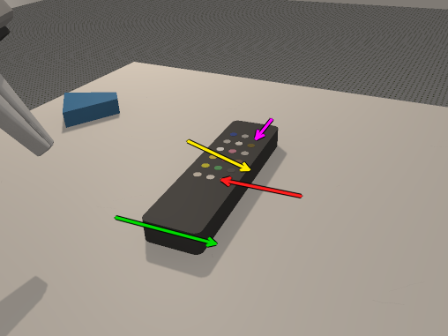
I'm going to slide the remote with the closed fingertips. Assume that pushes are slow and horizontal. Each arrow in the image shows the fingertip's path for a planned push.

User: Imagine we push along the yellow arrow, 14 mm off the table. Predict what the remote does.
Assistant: It slides, and turns clockwise by about 25° (seen from above).
